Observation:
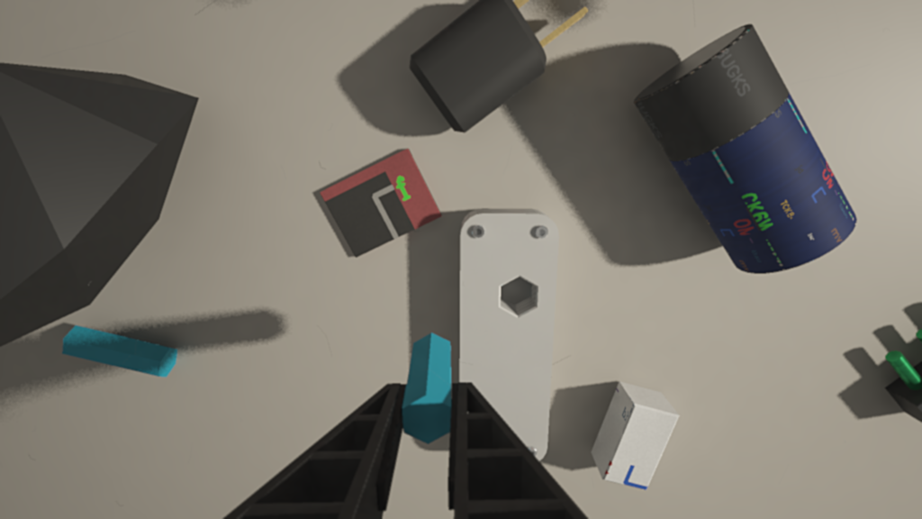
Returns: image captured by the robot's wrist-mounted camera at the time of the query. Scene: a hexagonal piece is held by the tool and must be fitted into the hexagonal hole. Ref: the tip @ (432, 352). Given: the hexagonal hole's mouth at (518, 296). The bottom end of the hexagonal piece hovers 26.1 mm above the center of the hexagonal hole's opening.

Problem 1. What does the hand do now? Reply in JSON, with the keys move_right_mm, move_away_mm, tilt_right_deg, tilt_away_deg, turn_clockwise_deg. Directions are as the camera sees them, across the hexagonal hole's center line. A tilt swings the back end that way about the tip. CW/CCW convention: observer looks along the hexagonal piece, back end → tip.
{"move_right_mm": 26.3, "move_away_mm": -5.0, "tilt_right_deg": -2, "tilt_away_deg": -1, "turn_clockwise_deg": 1}
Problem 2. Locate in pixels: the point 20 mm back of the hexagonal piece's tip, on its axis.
(429, 390)
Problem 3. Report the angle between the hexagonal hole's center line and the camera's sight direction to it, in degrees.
19
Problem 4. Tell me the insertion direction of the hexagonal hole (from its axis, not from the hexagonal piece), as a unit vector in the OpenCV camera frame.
[0.00, -0.24, 0.97]
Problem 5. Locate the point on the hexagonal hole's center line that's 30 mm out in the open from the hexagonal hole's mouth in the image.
(531, 332)
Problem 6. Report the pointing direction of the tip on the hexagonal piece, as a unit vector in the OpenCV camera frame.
[-0.04, -0.26, 0.97]
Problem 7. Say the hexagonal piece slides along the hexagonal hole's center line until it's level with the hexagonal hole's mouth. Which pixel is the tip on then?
(437, 318)
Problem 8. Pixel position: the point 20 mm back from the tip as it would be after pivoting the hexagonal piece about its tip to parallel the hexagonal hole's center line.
(426, 389)
